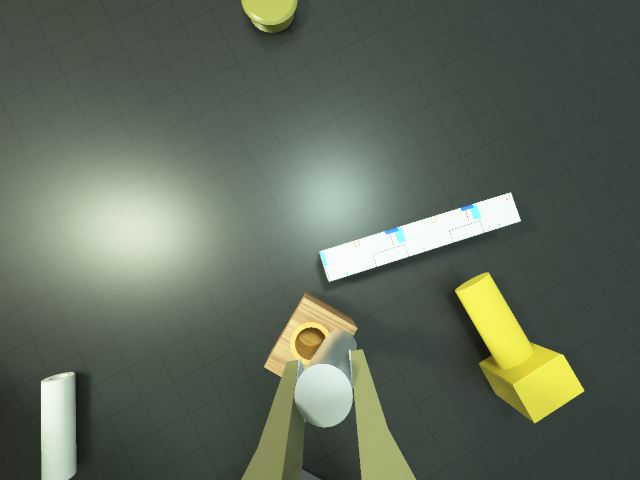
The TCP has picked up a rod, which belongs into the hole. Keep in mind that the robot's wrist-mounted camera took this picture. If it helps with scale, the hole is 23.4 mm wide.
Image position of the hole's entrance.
[311, 343]

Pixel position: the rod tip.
[340, 346]

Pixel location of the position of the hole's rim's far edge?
[312, 360]

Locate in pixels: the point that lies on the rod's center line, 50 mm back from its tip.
[332, 367]

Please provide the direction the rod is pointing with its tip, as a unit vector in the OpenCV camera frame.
[0.11, 0.17, 0.98]

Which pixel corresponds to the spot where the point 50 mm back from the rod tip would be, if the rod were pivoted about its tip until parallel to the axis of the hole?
[348, 376]

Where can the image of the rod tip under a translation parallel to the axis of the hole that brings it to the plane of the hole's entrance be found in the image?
[338, 340]

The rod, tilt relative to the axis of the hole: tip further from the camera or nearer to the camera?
further

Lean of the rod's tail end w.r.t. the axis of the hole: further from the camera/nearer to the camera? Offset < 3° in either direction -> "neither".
nearer

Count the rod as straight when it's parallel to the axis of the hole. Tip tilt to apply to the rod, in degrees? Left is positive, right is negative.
+8°

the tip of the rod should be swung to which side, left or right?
left

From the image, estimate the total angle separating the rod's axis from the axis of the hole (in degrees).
10°
